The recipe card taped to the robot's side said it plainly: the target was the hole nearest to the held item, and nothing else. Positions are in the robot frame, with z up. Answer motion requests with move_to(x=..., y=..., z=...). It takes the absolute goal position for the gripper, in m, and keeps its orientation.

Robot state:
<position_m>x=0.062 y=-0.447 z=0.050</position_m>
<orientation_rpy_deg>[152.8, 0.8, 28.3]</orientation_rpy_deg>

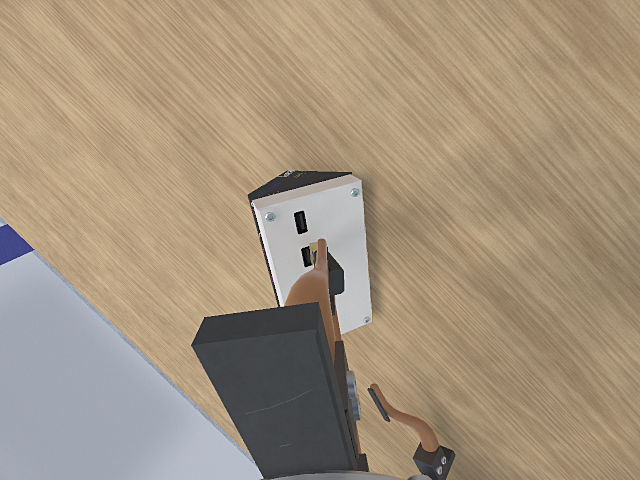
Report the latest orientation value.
[152.8, 0.8, 28.3]
